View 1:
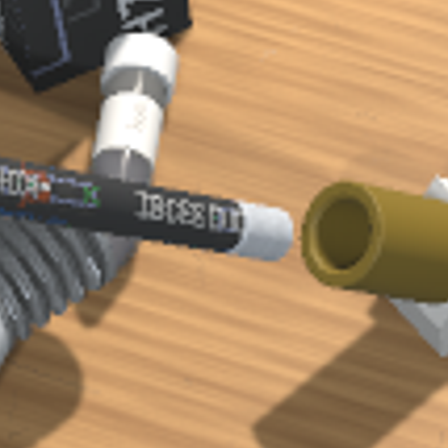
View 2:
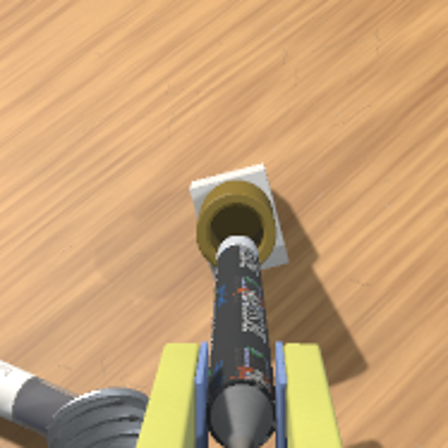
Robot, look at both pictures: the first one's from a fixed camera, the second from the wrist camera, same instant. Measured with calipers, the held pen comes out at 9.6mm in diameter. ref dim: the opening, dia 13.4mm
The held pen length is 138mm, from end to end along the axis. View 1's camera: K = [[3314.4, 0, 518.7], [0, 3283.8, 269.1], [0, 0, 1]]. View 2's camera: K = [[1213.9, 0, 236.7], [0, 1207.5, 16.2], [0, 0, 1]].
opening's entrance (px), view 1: (340,234)
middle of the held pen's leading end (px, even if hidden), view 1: (277,235)
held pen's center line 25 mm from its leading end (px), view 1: (180,218)
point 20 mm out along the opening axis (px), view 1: (266,219)
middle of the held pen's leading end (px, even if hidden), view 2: (237,255)
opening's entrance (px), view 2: (236,233)
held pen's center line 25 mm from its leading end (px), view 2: (238,275)
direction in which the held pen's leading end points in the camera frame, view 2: [0.00, 0.02, 1.00]
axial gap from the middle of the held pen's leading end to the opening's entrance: 15 mm
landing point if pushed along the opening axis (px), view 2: (238,244)
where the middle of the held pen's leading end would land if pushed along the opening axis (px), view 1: (330,245)
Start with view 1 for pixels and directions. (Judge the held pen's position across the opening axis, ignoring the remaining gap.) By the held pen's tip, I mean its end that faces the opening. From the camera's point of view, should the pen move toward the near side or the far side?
Toward the near side.
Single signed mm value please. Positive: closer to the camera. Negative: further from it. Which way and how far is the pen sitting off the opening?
-2
